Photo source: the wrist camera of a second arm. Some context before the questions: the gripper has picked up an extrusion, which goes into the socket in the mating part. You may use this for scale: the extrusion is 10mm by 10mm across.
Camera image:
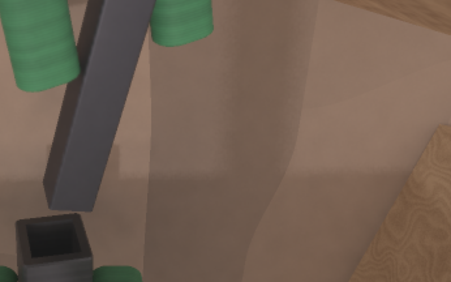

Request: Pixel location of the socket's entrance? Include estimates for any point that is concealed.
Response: (52, 237)
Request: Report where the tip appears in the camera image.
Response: (67, 195)
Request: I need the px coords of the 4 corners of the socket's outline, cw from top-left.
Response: (25, 224), (72, 218), (81, 252), (31, 258)
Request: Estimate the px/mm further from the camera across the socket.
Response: 3.1
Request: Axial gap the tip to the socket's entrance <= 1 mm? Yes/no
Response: no
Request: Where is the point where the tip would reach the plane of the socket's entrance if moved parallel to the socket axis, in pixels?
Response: (67, 229)
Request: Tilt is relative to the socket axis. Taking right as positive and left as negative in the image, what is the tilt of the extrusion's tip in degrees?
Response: -12°
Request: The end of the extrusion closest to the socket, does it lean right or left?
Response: It leans left.
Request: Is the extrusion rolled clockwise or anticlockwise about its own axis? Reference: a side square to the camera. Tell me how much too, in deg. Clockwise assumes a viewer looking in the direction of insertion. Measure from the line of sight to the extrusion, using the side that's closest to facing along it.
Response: 20 degrees anticlockwise
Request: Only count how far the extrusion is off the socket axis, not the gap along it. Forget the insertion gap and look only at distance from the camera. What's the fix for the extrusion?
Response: Move it toward the camera.
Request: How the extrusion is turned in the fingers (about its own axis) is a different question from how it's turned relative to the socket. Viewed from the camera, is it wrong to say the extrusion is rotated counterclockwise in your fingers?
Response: Yes
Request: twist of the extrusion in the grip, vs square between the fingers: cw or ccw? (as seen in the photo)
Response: cw
